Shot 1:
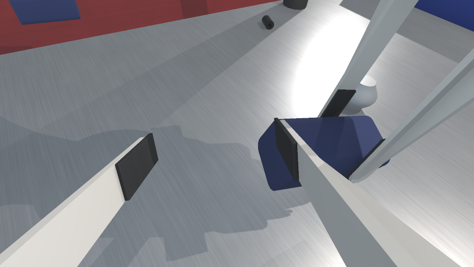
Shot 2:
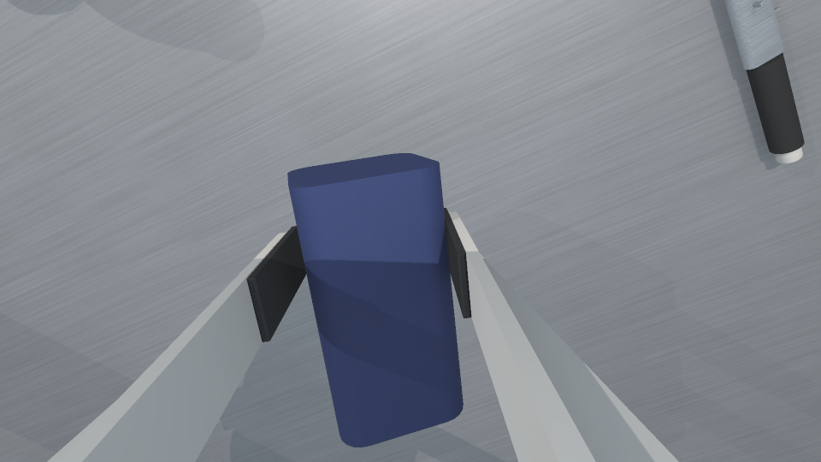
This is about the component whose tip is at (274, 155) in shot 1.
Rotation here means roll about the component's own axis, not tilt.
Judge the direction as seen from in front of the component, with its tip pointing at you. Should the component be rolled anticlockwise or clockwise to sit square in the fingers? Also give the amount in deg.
Anticlockwise, 15 degrees
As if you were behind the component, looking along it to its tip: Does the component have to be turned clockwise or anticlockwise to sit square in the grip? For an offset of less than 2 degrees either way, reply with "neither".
Clockwise
